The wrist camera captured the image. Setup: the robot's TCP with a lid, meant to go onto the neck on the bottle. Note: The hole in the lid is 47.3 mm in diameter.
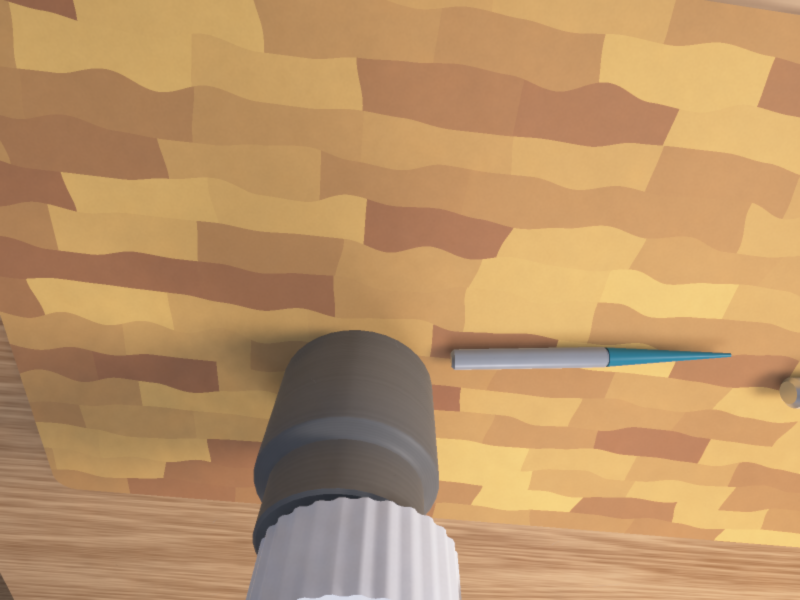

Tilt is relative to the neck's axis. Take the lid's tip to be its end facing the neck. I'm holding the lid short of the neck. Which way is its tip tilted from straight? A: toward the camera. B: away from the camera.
A

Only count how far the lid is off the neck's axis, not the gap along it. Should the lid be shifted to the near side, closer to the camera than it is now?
Yes

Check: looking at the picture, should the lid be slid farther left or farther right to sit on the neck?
Farther left

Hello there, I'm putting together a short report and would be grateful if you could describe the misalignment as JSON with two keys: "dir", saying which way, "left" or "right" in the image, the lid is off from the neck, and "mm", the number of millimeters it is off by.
{"dir": "right", "mm": 6}

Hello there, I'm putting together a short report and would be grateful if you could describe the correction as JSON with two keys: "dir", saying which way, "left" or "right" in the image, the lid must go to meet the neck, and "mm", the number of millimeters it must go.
{"dir": "left", "mm": 6}
